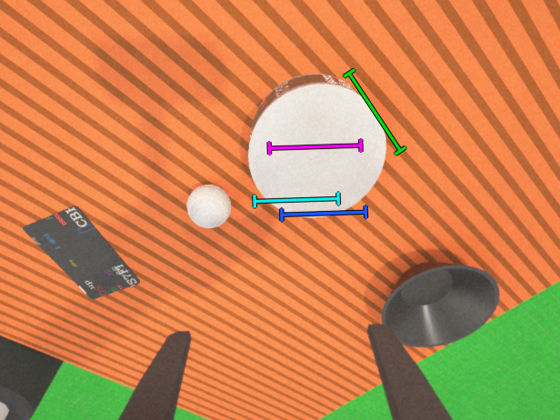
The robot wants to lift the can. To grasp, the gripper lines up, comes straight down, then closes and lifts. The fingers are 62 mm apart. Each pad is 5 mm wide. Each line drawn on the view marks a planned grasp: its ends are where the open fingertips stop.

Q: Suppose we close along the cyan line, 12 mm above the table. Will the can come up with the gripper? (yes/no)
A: no
